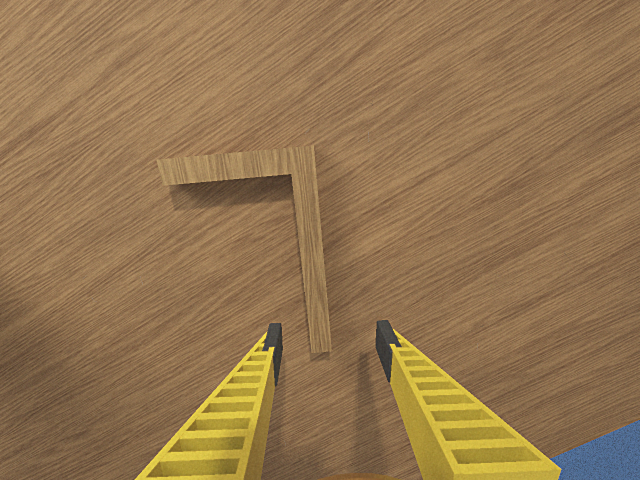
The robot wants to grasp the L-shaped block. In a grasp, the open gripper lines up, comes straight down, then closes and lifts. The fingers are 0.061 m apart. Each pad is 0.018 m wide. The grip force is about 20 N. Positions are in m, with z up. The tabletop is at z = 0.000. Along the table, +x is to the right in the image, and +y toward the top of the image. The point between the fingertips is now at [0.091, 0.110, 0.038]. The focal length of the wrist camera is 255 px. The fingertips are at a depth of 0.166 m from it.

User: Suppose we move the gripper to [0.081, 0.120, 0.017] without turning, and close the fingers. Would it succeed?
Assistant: No.

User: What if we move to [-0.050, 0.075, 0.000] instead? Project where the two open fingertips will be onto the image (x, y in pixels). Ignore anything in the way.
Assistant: [115, 347] and [191, 344]

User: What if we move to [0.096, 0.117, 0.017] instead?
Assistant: [291, 309] and [375, 307]

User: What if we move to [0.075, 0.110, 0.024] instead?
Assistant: [261, 324] and [348, 322]

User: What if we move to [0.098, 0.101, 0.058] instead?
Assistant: [290, 370] and [393, 367]

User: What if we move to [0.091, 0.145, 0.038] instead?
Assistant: [280, 286] and [379, 284]
